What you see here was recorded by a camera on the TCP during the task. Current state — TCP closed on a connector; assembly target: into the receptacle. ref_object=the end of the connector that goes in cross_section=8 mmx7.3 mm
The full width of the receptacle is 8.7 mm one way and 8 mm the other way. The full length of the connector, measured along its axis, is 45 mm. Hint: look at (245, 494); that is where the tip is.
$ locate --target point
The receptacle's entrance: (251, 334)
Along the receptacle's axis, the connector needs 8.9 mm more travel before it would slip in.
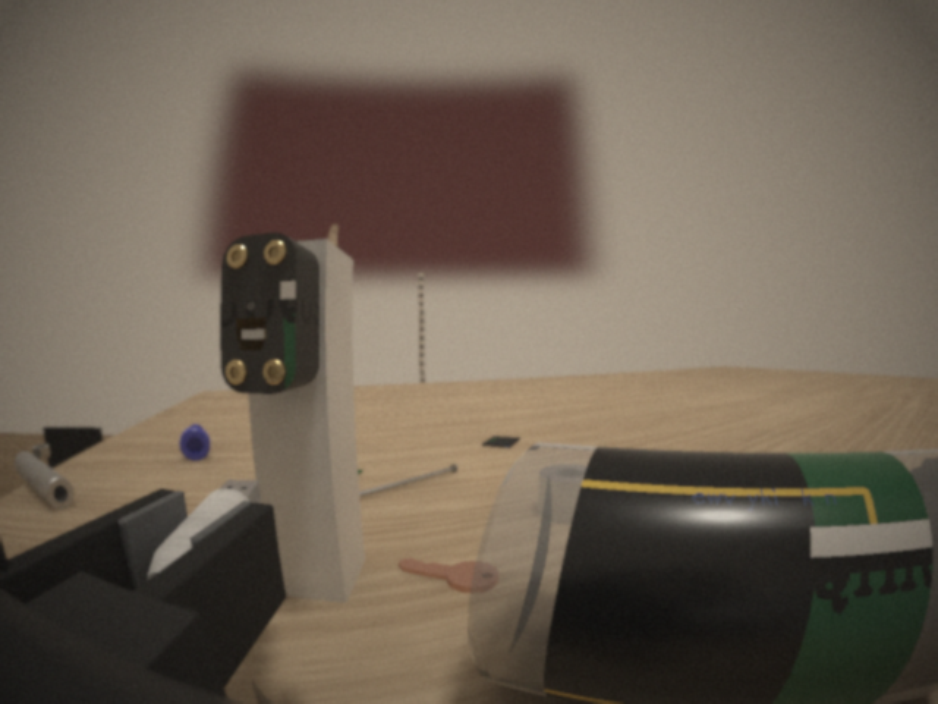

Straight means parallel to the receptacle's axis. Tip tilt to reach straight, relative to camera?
12° toward the camera.

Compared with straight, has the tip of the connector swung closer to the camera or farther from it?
farther

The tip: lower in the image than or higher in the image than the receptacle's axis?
Lower

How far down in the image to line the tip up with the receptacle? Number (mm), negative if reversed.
-36

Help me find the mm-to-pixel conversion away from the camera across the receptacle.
3.5

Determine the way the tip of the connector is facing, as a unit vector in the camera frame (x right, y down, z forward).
[-0.22, -0.04, 0.97]

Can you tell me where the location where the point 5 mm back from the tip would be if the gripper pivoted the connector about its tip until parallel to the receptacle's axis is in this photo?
(235, 501)

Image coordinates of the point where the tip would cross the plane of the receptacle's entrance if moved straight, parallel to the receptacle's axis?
(260, 483)

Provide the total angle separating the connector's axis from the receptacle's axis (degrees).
13°
